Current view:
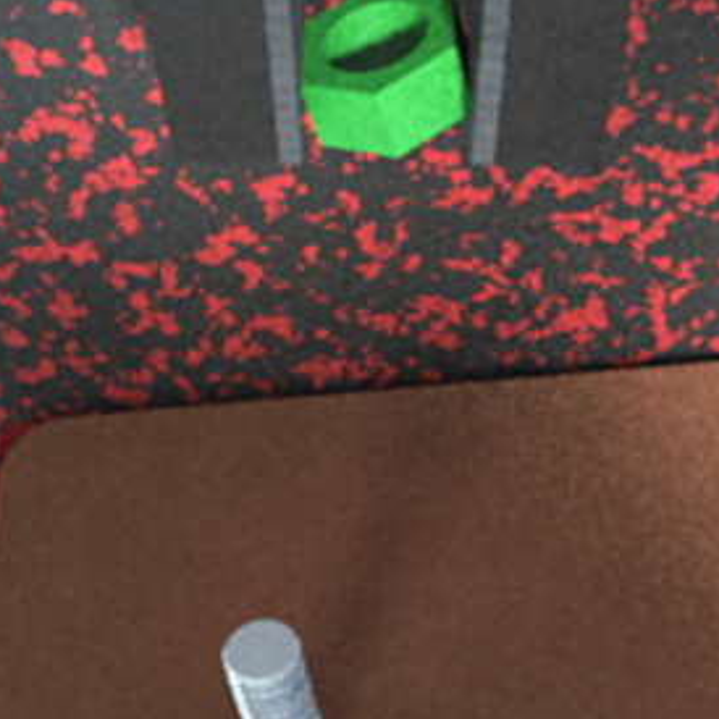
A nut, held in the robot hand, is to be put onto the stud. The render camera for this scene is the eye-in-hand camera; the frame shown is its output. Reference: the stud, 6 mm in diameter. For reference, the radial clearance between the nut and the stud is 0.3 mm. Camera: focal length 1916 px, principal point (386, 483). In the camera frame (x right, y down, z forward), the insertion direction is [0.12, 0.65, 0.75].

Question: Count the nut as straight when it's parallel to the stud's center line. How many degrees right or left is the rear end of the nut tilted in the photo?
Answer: 9° left.
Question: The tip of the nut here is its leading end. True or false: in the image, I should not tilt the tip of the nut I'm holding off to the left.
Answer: False
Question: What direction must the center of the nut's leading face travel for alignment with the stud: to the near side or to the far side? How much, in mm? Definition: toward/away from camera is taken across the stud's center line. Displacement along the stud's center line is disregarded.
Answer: Near side, 8.0 mm
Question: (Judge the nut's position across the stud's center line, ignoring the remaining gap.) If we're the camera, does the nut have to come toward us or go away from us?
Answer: toward us
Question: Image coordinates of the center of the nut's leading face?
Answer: (398, 102)
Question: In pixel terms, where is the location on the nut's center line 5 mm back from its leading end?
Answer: (375, 37)
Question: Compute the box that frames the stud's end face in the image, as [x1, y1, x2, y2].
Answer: [222, 618, 299, 681]
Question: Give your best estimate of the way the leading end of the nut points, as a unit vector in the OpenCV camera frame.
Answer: [0.28, 0.62, 0.73]
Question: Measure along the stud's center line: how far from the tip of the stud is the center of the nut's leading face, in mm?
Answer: 40.7 mm
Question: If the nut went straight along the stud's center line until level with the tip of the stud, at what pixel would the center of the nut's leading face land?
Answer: (460, 521)
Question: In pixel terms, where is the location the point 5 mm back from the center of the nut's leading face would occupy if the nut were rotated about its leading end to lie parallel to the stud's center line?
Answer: (388, 35)
